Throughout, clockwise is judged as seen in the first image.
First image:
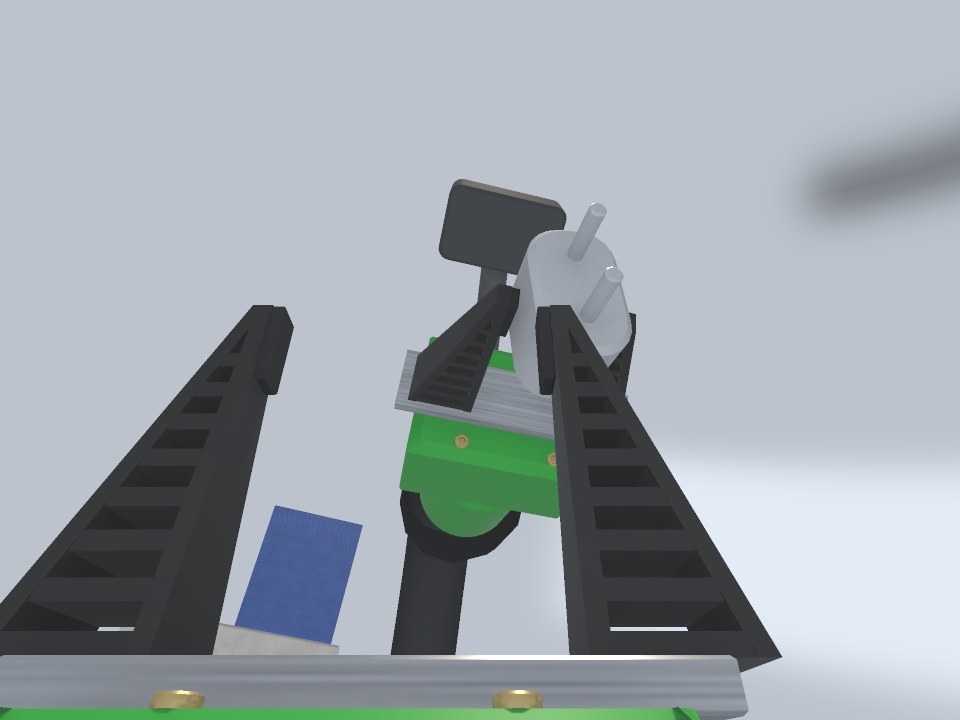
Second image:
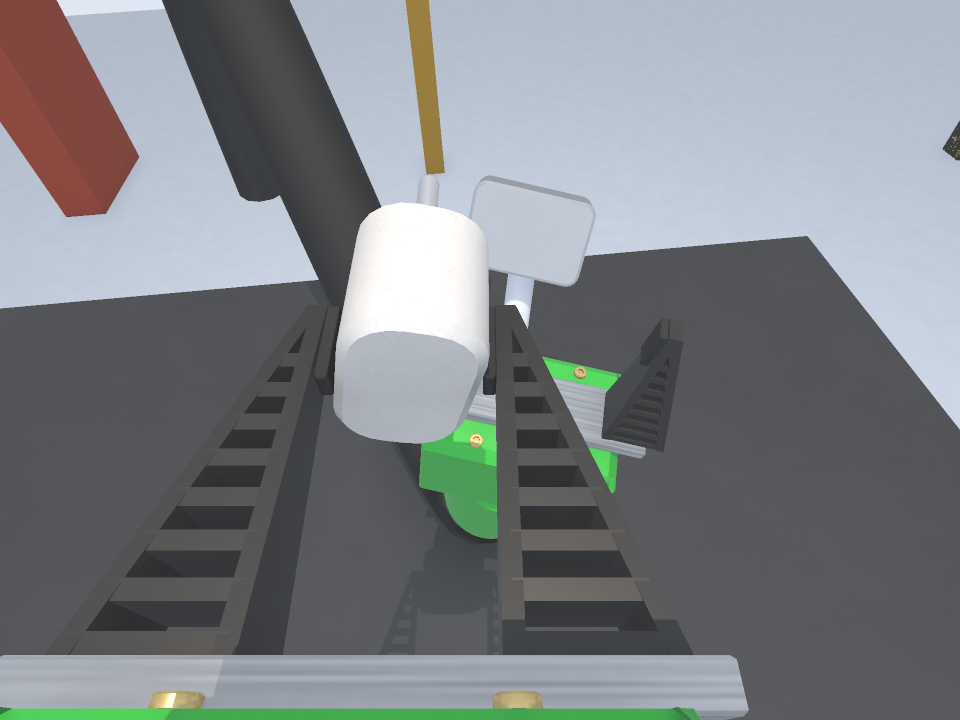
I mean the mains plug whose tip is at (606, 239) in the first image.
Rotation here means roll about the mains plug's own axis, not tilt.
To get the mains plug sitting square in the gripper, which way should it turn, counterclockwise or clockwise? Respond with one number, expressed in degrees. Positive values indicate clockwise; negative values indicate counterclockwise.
+13
